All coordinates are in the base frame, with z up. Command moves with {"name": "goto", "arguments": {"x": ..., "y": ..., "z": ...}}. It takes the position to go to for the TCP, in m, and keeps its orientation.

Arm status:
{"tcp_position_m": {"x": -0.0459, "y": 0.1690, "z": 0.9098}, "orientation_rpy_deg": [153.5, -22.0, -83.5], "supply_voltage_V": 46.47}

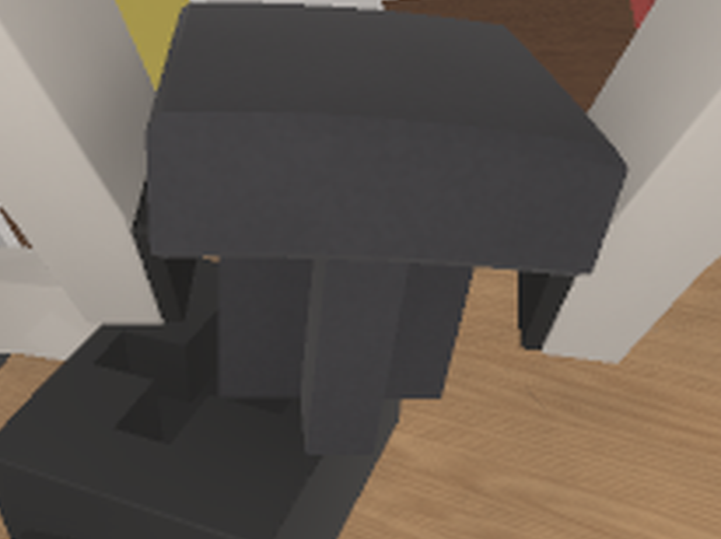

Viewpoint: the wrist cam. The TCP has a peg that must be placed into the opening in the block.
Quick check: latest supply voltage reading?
46.47 V
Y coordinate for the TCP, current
0.1690
